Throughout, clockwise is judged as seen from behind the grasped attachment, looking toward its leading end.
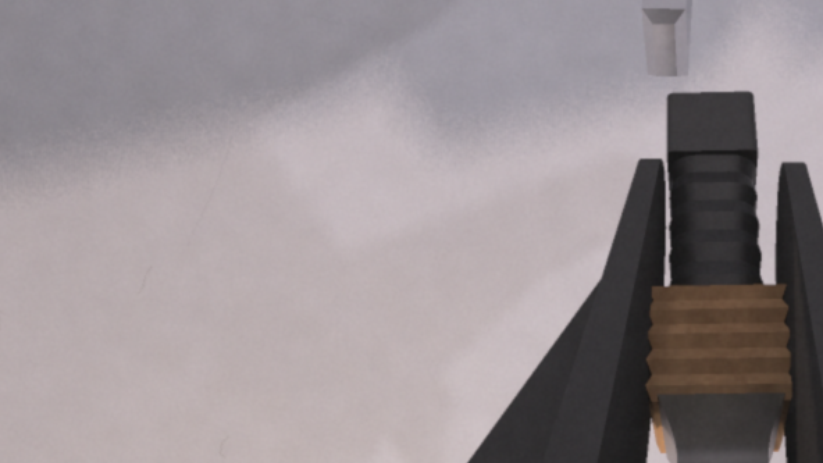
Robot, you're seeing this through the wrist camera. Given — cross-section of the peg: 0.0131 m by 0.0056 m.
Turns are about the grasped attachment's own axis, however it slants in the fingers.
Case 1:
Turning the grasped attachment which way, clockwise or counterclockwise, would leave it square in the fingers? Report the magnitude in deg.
0°
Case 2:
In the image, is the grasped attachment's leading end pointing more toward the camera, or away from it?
away
